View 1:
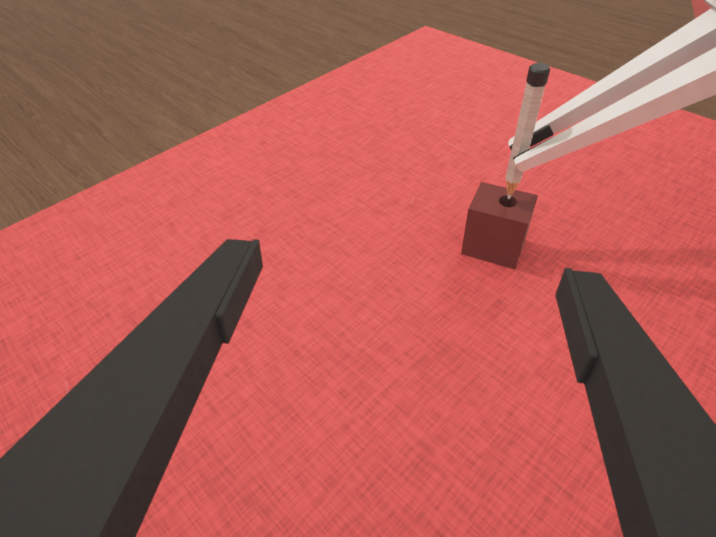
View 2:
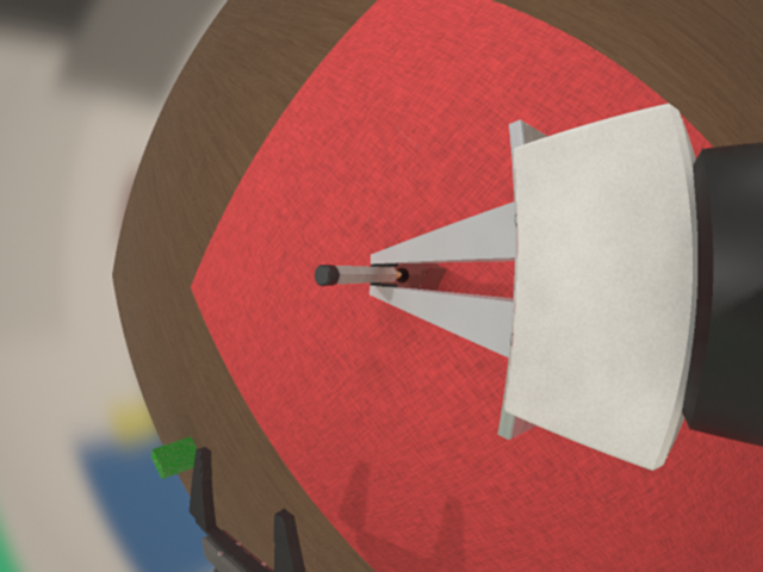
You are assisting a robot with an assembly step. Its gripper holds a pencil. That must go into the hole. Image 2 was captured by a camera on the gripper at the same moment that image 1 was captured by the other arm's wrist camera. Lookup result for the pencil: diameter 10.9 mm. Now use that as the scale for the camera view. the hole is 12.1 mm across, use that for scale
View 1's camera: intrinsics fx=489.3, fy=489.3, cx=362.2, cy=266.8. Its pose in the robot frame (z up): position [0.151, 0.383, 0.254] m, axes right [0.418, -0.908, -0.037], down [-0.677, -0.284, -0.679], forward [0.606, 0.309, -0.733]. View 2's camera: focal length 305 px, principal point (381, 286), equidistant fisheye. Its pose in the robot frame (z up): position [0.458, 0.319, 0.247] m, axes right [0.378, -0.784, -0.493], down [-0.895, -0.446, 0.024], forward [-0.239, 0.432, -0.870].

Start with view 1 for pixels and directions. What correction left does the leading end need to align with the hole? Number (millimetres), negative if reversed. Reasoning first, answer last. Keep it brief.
Leading end at (508, 198), hole at (507, 201)
Gap along the axis ≈ 1.8 mm
Pushed straight in, it lands at (508, 200)
Its miss has a component of 0.1 px right
Scale that way ≈ 1.56 px/mm
Offset = 0.1 / 1.56 = 0.1 mm
Answer: 0.1
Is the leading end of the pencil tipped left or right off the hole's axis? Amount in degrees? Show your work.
Leading end at (508, 198)
50 mm back along its center line: (524, 132)
If it were straight, that would be at (524, 131)
The difference has a component of 0.3 px right
At about 1.77 px/mm, that's 0.3 / 1.77 = 0.2 mm
Its rear end leans asin(0.2 / 50) = 0° that way
Answer: 0°
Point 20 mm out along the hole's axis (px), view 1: (513, 176)
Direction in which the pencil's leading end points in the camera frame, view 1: [0.04, 0.67, 0.74]
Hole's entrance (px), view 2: (401, 275)
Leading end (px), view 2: (401, 274)
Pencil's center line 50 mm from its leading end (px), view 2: (364, 274)
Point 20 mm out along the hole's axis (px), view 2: (389, 275)
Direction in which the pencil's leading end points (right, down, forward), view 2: [0.49, -0.03, 0.87]
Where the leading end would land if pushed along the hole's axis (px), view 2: (402, 274)
